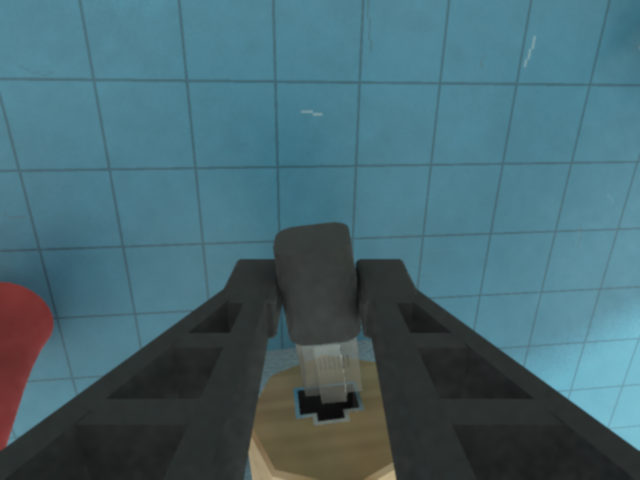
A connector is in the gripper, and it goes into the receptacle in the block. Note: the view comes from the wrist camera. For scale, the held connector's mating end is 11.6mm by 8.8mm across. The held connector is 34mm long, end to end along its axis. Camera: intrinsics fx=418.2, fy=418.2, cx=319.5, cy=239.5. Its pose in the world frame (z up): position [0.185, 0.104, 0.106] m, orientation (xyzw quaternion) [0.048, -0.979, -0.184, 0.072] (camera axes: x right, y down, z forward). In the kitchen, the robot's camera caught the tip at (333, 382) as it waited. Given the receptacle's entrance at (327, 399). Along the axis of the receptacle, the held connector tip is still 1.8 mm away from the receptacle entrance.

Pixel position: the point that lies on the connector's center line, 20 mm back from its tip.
(321, 305)
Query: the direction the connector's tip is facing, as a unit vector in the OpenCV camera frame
[0.12, 0.88, 0.45]
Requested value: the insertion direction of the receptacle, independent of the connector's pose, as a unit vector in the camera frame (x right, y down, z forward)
[0.04, 0.93, 0.38]
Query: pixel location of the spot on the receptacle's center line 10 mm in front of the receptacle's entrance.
(325, 359)
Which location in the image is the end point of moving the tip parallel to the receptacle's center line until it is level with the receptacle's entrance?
(333, 388)
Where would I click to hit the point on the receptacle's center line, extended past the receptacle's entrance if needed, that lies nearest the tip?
(327, 392)
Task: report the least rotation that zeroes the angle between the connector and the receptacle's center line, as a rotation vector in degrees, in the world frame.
[4, 1, -5]
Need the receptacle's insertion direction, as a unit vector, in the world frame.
[-0.16, 0.99, 0.00]
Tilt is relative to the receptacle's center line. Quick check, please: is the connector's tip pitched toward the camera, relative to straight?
No
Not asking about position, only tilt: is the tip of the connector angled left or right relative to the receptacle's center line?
right
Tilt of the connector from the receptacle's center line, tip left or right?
right
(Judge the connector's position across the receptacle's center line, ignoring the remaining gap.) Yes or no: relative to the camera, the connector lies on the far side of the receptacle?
Yes
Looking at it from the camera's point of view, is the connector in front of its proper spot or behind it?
behind
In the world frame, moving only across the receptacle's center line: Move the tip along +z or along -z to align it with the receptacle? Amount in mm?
2.7 mm +z
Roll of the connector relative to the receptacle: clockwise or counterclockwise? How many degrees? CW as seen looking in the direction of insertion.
7 degrees clockwise
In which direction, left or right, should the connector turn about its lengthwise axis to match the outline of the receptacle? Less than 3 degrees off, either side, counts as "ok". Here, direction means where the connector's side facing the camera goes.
right
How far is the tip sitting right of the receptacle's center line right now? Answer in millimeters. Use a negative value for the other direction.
+1.4
